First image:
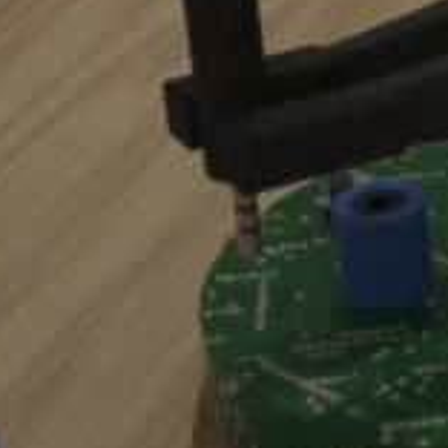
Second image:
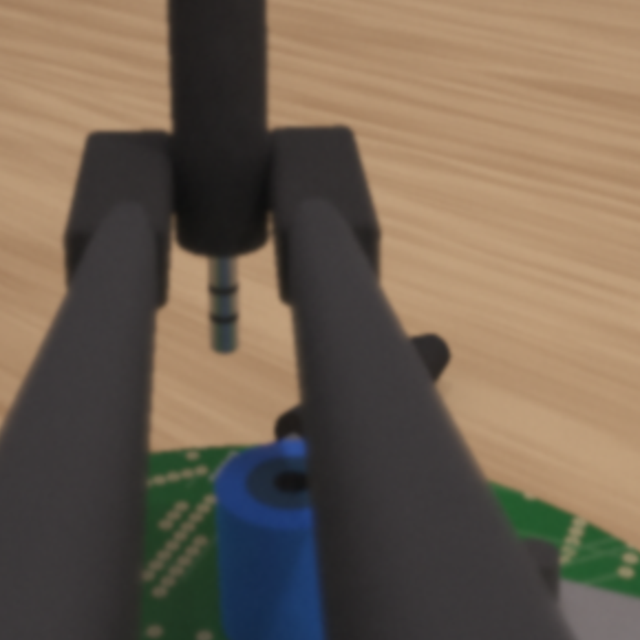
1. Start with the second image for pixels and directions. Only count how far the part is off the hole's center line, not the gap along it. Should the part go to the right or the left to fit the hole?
It should go to the right.

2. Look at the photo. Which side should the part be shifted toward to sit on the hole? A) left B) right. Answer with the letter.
B

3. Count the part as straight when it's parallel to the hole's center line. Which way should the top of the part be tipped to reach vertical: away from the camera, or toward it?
away

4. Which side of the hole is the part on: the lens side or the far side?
the far side
